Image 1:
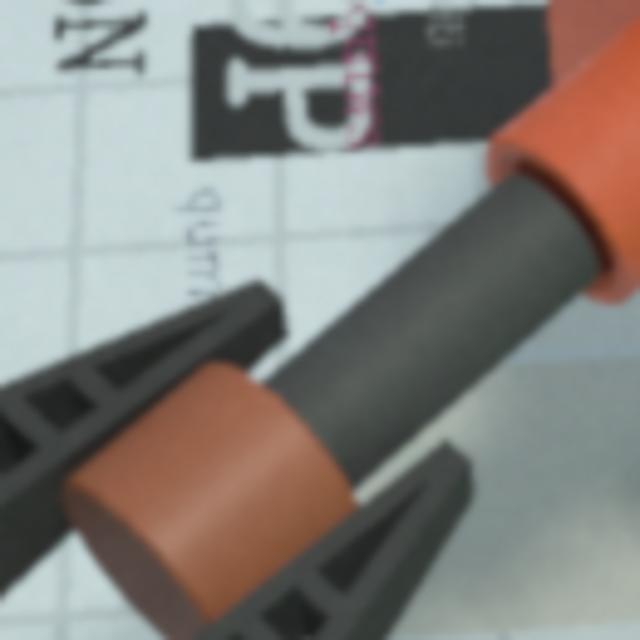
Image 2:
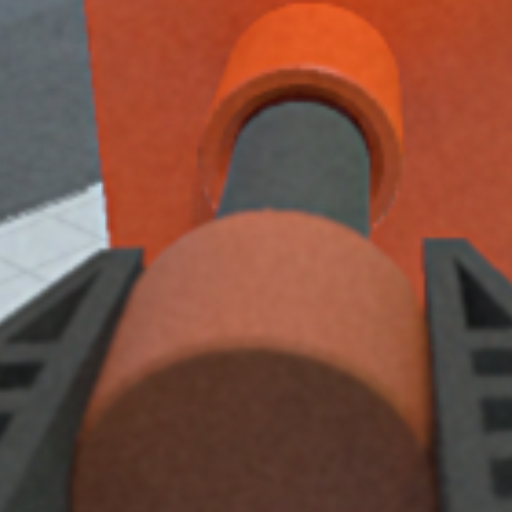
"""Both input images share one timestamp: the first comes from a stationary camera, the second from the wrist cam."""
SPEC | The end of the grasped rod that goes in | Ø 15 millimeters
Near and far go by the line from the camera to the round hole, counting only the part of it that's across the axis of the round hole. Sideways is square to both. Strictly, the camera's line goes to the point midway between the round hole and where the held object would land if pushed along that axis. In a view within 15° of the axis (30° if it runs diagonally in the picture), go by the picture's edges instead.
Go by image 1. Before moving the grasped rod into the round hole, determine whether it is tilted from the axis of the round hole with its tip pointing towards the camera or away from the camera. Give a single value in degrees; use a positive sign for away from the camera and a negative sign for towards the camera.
0

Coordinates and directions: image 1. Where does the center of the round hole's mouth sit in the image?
[555, 223]

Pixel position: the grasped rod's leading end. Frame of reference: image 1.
[548, 229]

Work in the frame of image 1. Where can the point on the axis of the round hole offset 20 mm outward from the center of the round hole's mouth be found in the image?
[420, 338]

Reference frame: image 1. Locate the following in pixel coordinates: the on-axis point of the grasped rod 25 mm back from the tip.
[379, 375]

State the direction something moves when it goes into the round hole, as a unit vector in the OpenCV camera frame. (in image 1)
[0.69, -0.58, 0.43]

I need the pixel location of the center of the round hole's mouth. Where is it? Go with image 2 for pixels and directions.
[300, 163]

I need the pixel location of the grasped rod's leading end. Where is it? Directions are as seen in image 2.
[300, 166]

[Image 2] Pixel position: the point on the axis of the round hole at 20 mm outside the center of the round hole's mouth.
[289, 242]

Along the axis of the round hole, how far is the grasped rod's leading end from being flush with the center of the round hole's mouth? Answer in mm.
1.1 mm

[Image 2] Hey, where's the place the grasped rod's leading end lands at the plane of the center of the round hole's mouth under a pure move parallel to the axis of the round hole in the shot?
[301, 163]

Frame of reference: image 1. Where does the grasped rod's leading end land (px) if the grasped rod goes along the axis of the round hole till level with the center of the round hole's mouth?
[555, 224]
